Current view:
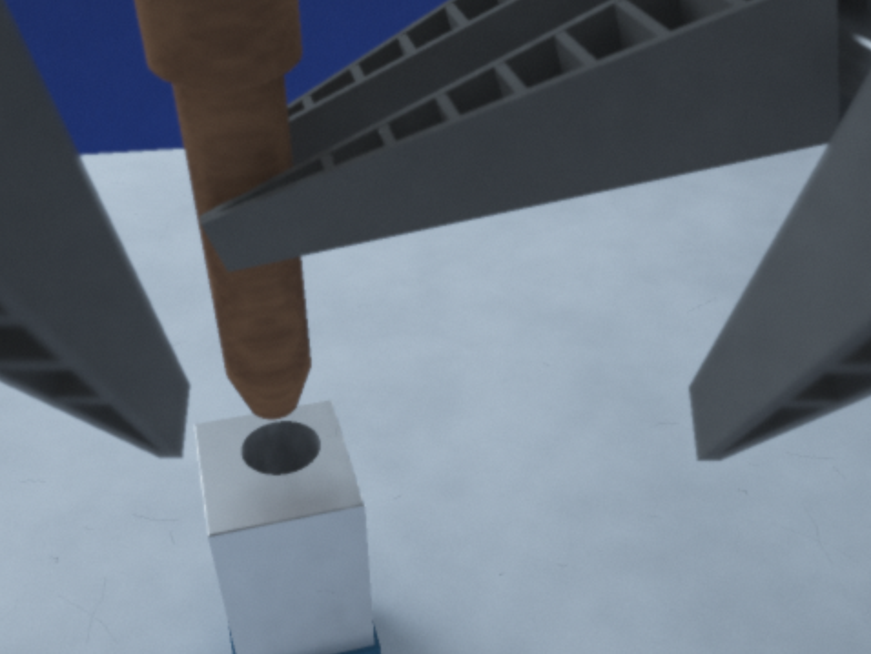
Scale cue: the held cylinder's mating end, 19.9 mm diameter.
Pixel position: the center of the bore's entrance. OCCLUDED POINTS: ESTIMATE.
[281, 447]
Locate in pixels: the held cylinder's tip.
[273, 402]
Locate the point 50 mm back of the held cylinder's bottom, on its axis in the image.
[248, 222]
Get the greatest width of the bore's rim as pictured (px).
80 px
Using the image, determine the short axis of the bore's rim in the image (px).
53 px
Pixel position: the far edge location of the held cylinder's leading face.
[271, 386]
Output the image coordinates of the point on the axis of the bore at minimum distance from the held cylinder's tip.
[273, 394]
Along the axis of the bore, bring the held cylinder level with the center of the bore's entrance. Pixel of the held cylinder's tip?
[281, 455]
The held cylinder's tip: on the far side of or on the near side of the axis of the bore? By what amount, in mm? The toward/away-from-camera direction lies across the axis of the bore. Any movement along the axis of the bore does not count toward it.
Near side, 3.3 mm
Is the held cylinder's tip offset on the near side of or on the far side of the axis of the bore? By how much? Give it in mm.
Near side, 3.3 mm
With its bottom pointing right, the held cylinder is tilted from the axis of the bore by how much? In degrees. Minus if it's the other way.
0
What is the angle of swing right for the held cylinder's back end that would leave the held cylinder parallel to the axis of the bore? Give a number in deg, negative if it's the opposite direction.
0
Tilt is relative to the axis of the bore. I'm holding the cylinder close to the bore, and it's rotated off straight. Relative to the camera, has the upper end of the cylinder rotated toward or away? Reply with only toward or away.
toward
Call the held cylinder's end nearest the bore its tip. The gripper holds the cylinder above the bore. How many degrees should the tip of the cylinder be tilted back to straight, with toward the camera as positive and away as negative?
+3°
